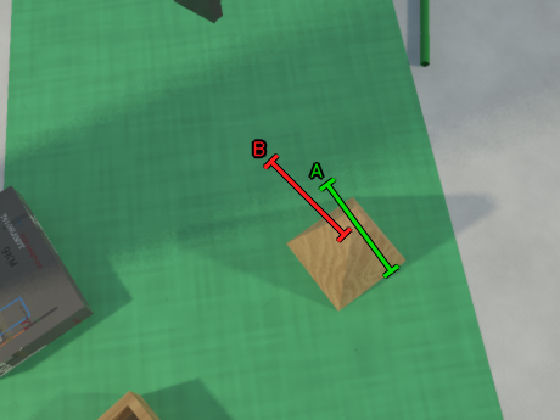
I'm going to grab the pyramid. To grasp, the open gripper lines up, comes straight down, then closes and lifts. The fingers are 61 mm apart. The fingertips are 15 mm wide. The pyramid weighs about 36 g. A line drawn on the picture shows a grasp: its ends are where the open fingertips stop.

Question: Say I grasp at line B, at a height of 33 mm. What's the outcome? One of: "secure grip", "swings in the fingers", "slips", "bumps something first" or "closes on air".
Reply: bumps something first
